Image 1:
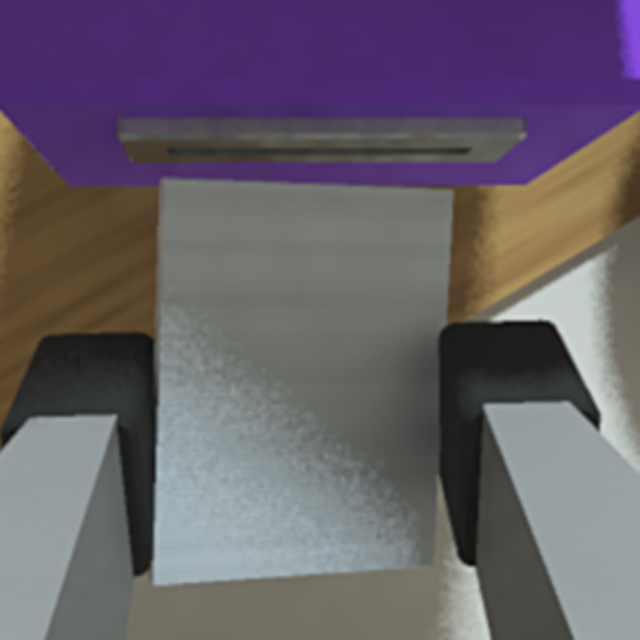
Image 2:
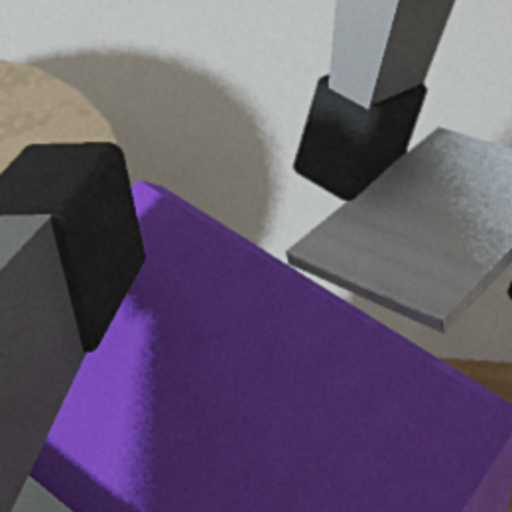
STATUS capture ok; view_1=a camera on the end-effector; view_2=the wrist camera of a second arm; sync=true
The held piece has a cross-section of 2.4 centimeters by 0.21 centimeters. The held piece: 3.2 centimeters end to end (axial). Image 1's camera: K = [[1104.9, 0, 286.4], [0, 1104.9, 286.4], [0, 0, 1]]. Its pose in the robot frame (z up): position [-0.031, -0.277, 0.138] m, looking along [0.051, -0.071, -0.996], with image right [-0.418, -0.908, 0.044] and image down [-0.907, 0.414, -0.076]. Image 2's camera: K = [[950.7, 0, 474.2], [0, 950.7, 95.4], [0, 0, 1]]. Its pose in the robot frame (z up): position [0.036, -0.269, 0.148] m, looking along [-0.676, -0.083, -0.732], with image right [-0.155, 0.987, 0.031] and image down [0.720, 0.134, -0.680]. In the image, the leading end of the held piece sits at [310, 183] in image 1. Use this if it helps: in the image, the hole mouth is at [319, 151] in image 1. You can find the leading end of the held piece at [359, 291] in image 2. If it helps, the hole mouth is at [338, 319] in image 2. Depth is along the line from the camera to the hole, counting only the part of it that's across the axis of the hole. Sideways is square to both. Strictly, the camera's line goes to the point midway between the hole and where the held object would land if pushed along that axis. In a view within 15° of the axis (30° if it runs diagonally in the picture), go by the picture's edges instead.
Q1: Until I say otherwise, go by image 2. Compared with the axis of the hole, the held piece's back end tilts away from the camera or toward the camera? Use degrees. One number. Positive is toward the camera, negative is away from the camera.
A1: -8
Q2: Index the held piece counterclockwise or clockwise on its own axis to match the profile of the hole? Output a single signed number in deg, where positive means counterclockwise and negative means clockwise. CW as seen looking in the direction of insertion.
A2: 15
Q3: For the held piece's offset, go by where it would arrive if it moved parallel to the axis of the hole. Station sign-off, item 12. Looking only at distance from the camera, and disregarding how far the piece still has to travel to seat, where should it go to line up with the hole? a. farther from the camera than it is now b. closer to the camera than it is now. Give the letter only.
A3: a
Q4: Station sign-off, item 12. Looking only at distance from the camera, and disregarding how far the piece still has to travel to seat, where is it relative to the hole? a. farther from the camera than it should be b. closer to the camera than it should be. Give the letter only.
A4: b
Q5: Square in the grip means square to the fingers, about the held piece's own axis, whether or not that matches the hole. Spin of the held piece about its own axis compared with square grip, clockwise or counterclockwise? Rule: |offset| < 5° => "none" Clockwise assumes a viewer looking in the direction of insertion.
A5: Clockwise
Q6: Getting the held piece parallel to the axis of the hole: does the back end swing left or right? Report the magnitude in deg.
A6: Left, 6°
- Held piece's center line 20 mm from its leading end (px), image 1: [300, 429]
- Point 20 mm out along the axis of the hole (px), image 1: [322, 395]
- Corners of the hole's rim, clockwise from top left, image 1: [167, 148], [472, 147], [465, 154], [169, 155]
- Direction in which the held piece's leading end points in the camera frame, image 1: [0.04, -0.99, -0.09]
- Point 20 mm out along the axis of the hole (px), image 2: [436, 204]
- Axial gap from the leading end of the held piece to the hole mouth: 3 mm
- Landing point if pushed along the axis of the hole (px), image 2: [343, 311]
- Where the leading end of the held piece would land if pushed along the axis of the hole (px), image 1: [310, 144]
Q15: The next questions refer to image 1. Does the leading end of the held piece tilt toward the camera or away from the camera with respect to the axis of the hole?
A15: Toward
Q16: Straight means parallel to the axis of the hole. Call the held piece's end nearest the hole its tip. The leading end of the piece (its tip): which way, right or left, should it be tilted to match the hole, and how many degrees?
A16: Left, 3°
